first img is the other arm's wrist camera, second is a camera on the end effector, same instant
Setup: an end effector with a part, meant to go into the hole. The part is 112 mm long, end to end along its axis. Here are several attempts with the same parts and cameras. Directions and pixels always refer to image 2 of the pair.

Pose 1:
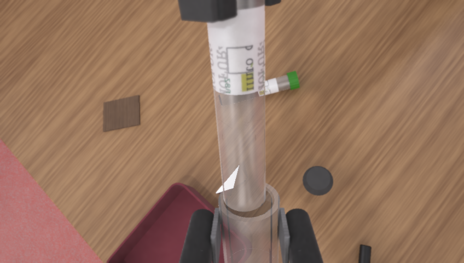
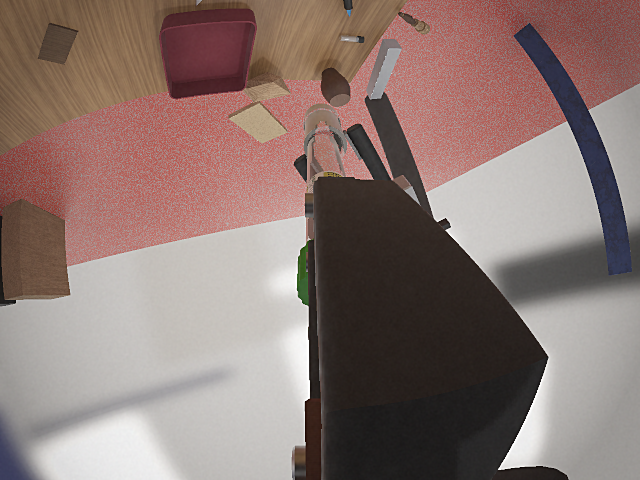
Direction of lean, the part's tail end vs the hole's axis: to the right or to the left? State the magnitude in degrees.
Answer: 0°
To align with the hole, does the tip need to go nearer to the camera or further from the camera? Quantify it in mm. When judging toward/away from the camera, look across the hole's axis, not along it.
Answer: nearer, 0.4 mm
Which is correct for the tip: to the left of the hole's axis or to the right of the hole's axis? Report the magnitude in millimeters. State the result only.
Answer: left, 2.0 mm
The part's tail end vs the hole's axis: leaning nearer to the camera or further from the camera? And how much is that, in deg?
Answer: 0°
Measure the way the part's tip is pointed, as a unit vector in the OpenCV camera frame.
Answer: [-0.03, -0.66, 0.75]

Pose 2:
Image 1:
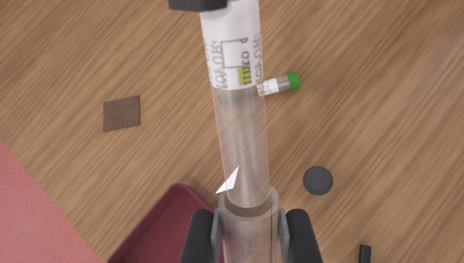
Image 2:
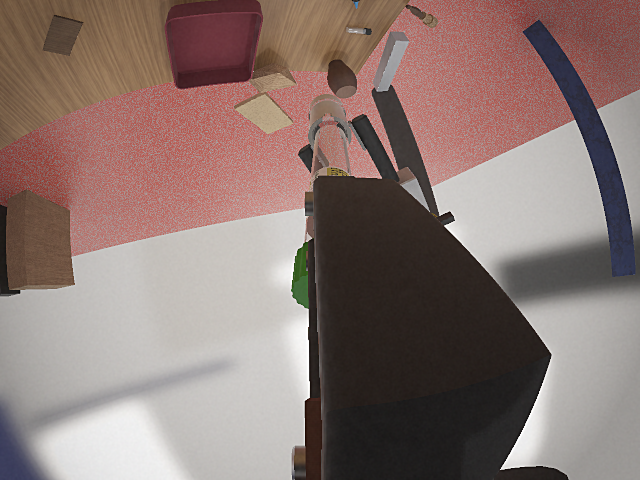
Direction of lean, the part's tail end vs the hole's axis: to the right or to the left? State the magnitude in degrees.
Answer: left, 2°
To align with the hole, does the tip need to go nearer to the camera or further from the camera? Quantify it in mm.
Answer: nearer, 0.1 mm
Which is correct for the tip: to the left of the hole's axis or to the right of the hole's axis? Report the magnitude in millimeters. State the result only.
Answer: right, 0.1 mm
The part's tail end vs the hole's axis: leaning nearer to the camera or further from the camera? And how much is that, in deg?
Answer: further, 2°
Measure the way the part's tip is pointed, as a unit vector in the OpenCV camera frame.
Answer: [0.03, -0.72, 0.70]

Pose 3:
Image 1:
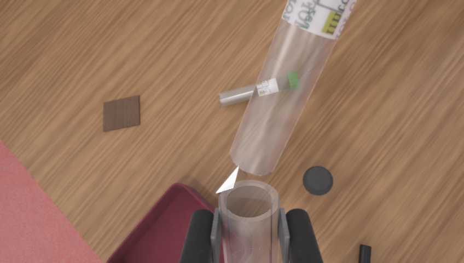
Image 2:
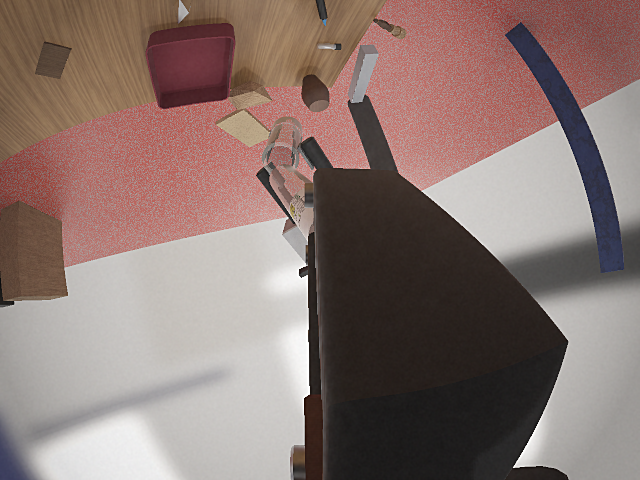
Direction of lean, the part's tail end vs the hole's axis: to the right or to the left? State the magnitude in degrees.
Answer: right, 14°
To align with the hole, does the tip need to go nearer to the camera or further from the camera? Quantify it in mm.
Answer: nearer, 2.1 mm
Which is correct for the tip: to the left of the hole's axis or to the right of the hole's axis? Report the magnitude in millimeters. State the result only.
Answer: right, 4.7 mm
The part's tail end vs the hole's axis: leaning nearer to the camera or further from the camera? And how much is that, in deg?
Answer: nearer, 16°
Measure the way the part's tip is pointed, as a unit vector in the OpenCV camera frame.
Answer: [-0.35, -0.46, 0.82]

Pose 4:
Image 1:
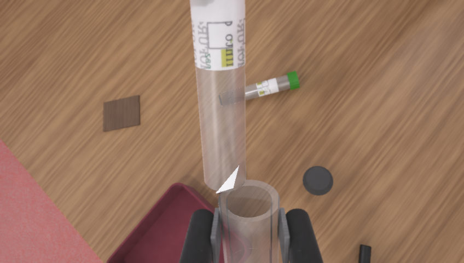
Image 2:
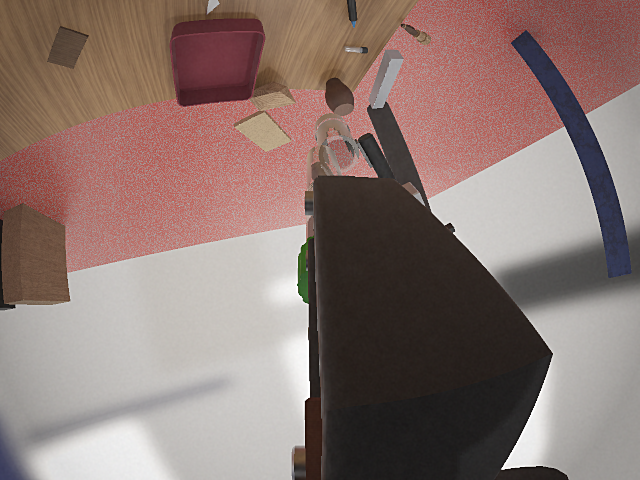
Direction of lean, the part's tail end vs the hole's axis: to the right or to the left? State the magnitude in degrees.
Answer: right, 1°
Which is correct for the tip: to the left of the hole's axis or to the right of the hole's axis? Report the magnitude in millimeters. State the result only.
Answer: left, 12.3 mm
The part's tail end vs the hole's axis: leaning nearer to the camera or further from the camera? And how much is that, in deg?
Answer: nearer, 3°
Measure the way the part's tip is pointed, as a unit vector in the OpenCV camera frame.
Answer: [-0.04, -0.60, 0.80]

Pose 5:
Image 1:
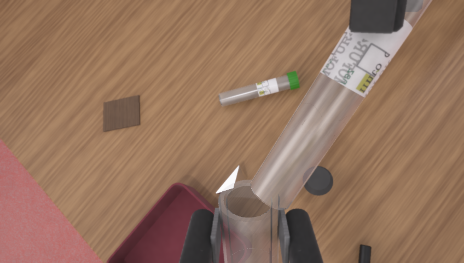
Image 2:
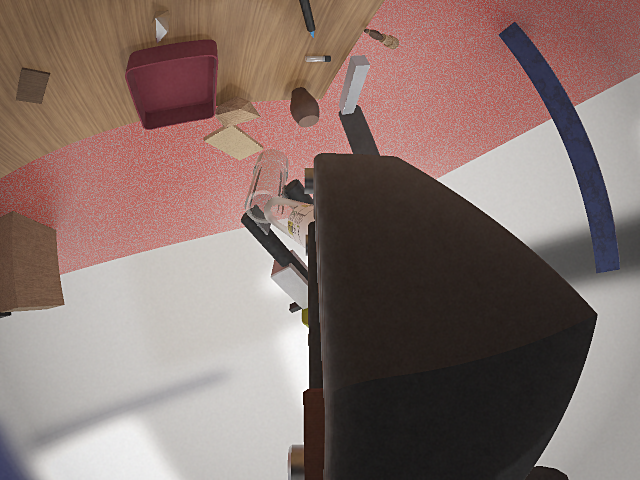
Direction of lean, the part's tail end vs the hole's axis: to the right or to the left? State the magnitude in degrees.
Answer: right, 14°
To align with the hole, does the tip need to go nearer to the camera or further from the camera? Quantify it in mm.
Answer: further, 2.9 mm
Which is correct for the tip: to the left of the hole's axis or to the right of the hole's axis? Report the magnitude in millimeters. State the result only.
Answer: right, 9.5 mm
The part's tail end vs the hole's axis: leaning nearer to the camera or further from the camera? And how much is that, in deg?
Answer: nearer, 30°
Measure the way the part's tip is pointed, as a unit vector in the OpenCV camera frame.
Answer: [-0.41, -0.23, 0.88]

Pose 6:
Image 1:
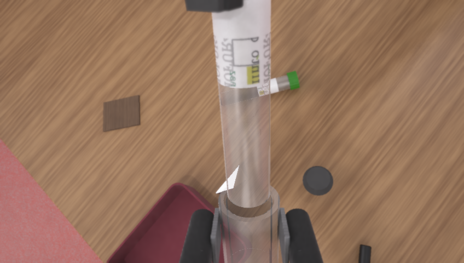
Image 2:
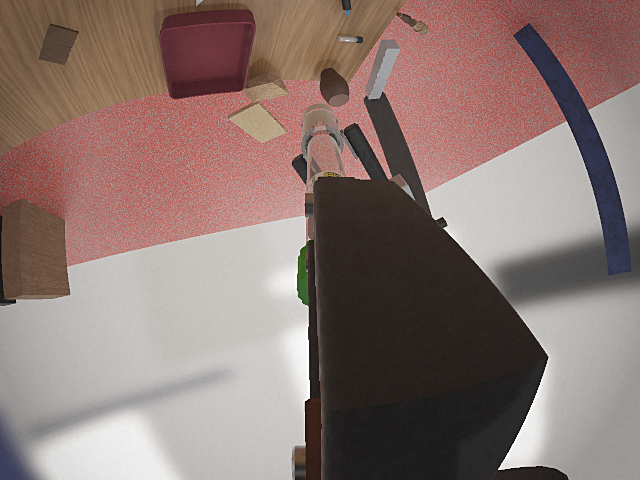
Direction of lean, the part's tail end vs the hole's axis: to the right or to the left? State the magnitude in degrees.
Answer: 0°
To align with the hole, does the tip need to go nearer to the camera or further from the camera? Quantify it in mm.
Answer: 0.0 mm
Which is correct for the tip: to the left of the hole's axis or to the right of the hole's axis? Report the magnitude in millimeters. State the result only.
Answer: 0.0 mm
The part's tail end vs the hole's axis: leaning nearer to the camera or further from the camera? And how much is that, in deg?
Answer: 0°
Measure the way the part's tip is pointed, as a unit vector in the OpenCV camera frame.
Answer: [-0.03, -0.66, 0.75]
